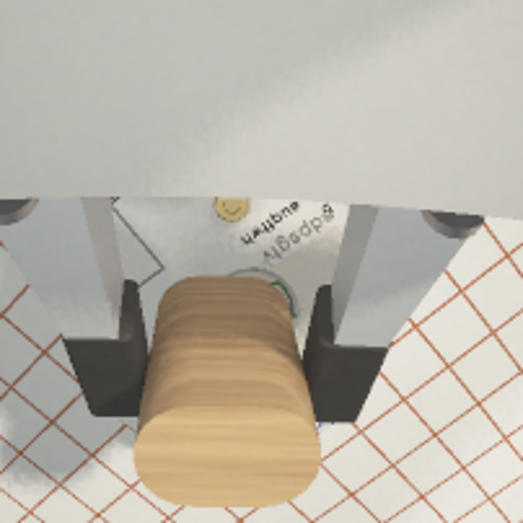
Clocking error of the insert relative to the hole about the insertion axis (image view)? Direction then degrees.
CW 38 deg
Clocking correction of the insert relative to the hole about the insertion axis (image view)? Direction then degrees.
CCW 38 deg
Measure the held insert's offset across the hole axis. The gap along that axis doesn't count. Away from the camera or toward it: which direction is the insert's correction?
Away from the camera.
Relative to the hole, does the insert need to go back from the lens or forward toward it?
Back from the lens, 4 mm.
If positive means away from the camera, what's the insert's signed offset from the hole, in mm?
-4 mm
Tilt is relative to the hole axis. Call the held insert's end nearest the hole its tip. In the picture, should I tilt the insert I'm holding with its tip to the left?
No
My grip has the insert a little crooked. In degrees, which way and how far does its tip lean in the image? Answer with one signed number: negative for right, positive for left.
2°
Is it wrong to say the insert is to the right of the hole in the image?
Yes
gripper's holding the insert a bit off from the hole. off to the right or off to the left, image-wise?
to the left
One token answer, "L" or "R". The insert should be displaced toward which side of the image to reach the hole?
R
